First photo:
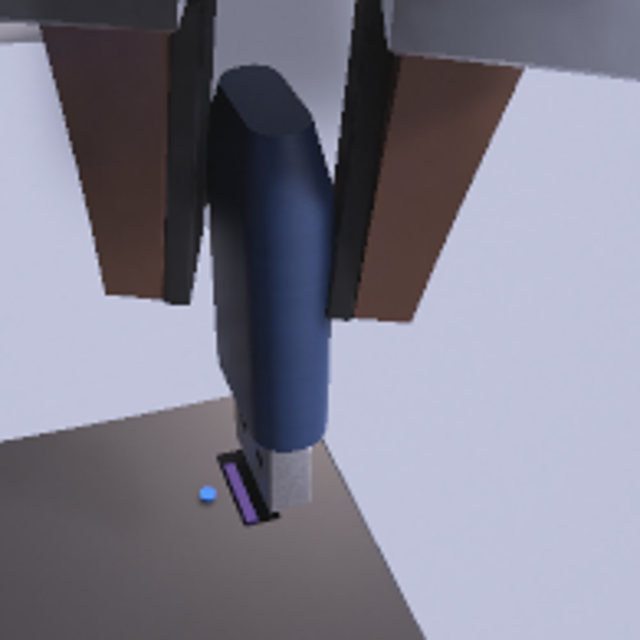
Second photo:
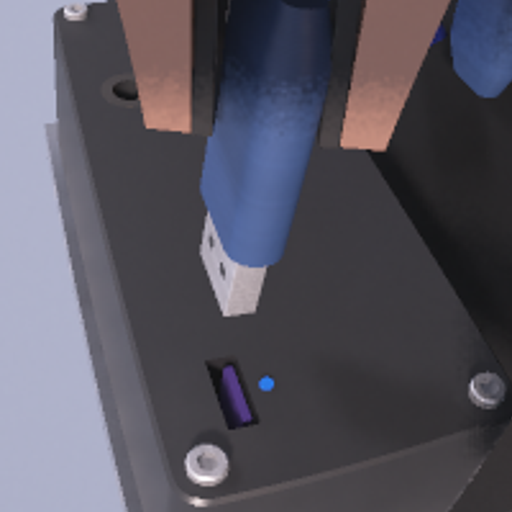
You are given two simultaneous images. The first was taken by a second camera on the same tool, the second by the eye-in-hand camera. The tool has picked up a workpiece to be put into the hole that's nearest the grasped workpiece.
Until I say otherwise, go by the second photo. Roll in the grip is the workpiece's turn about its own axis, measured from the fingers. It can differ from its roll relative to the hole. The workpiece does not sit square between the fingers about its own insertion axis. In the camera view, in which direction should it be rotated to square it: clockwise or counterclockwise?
Clockwise
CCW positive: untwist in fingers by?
-23°
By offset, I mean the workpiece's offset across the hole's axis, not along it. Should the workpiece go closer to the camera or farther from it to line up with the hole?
Closer
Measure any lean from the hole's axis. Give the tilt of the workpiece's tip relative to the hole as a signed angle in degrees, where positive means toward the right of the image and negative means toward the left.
-3°
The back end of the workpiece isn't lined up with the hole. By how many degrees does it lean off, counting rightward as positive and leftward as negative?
+3°
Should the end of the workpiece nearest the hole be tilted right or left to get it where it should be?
right
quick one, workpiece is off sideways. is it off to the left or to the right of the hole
to the left
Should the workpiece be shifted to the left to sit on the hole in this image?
No
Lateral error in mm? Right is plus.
-3 mm
